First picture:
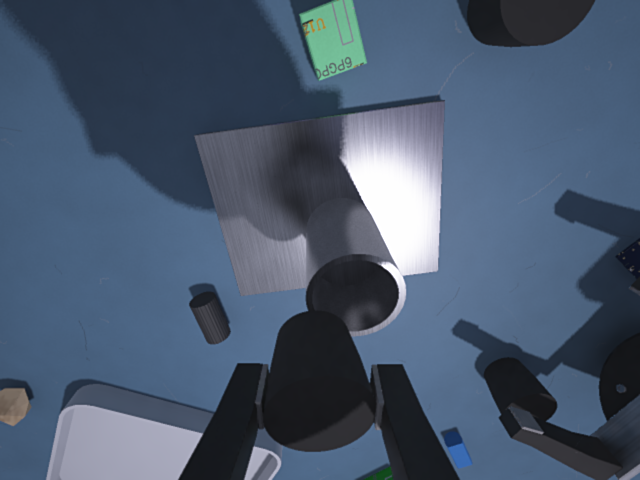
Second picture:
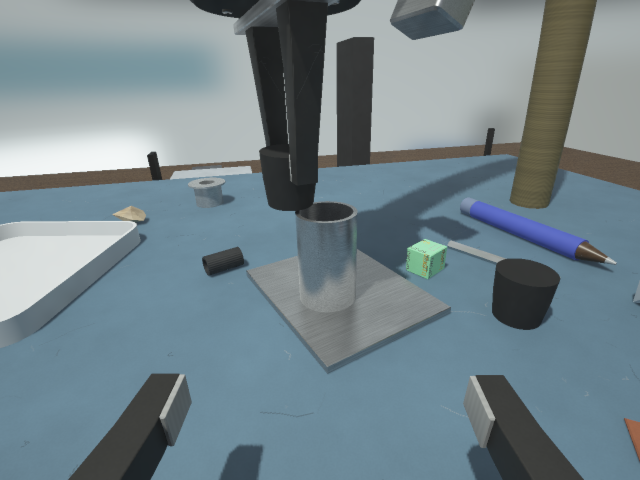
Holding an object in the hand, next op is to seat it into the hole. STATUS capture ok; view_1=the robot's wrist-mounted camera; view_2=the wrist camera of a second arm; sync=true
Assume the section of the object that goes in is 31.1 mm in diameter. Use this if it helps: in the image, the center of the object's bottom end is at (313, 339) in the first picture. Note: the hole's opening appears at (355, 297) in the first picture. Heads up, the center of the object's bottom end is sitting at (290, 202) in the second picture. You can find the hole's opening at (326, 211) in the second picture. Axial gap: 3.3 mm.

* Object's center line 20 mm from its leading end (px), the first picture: (317, 384)
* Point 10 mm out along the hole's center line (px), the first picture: (359, 315)
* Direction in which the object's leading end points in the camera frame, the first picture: [-0.09, -0.43, 0.90]
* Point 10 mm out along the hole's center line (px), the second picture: (326, 194)
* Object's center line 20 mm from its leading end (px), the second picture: (289, 169)
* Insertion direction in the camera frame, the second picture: [0.02, 0.91, 0.42]
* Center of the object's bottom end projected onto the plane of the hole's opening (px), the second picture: (291, 207)
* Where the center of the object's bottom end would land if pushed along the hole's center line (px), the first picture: (313, 333)

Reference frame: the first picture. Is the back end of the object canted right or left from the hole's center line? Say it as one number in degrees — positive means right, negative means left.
3

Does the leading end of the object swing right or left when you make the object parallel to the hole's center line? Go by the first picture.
Right

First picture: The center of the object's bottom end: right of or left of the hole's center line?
Left

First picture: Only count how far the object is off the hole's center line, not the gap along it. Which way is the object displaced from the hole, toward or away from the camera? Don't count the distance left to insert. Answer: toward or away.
away

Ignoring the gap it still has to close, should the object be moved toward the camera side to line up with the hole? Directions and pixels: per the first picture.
Yes
